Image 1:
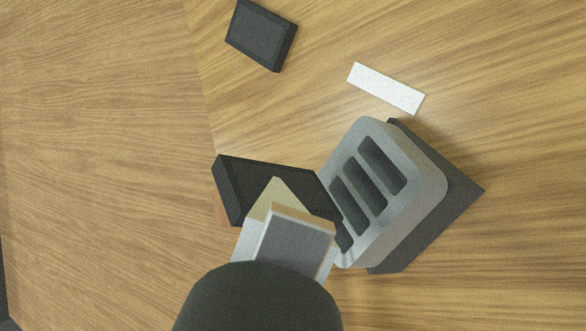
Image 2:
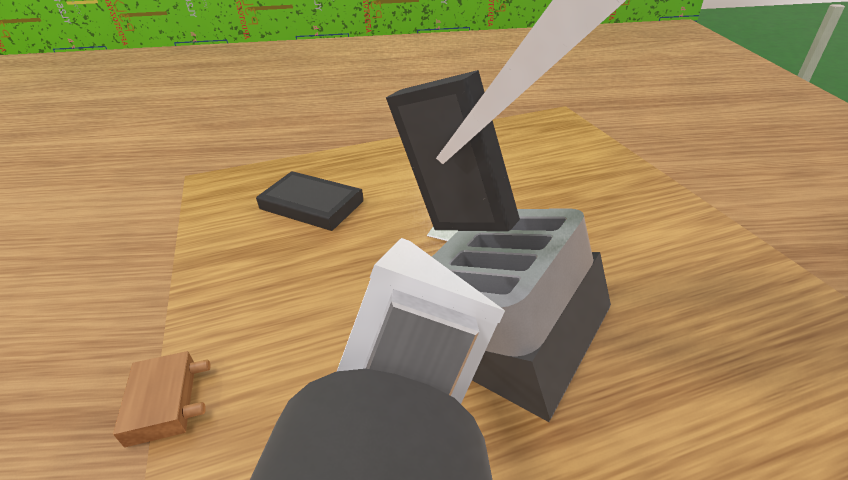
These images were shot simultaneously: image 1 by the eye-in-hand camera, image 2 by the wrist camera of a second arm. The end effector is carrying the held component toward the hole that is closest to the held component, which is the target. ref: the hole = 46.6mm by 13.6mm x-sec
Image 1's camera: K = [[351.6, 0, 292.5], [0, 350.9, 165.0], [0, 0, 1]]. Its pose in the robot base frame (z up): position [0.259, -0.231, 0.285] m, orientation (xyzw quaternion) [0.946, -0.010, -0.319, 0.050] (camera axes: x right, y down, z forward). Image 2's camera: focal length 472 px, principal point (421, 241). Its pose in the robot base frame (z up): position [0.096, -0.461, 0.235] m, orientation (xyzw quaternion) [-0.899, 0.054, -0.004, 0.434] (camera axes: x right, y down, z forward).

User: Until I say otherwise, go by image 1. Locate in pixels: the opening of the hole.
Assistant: (347, 204)
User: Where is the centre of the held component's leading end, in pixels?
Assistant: (322, 198)
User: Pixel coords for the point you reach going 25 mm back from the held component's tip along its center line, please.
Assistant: (292, 195)
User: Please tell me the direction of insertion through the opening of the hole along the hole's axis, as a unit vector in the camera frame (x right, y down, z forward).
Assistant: [0.79, 0.14, 0.60]
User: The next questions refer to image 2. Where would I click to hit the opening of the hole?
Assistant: (491, 259)
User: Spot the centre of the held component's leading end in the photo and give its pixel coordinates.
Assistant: (475, 224)
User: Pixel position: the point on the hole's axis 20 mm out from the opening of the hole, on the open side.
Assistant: (480, 226)
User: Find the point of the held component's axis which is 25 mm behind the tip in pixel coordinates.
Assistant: (460, 179)
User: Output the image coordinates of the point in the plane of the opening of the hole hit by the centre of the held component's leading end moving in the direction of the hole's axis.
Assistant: (486, 259)
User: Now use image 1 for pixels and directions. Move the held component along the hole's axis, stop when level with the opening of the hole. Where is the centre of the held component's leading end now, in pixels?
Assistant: (345, 201)
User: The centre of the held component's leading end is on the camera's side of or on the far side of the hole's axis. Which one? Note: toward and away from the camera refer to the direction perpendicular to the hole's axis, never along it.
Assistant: Far side
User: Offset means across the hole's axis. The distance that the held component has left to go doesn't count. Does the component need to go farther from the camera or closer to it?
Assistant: Closer to the camera, by 2.1 mm.
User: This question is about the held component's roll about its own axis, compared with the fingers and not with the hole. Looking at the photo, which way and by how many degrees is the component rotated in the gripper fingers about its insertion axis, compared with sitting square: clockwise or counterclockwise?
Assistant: clockwise, 16.7°
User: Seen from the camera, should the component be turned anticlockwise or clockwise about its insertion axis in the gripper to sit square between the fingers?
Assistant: Anticlockwise
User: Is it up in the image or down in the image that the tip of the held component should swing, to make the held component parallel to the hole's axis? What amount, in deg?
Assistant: 0.1° down
